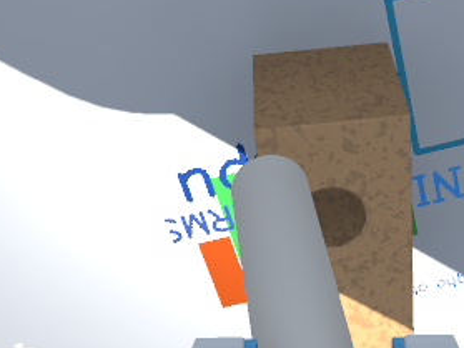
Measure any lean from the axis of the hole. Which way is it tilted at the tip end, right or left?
left
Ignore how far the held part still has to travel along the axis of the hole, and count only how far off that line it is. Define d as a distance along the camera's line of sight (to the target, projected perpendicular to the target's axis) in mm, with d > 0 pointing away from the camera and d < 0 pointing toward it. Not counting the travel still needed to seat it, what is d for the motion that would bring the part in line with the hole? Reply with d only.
18.7
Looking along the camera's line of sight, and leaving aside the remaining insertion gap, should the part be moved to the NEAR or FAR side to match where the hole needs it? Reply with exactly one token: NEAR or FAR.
FAR
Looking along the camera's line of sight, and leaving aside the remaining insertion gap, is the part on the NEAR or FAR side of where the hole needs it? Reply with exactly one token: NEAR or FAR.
NEAR
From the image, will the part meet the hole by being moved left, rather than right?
No
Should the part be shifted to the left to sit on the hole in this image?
No
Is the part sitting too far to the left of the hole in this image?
Yes
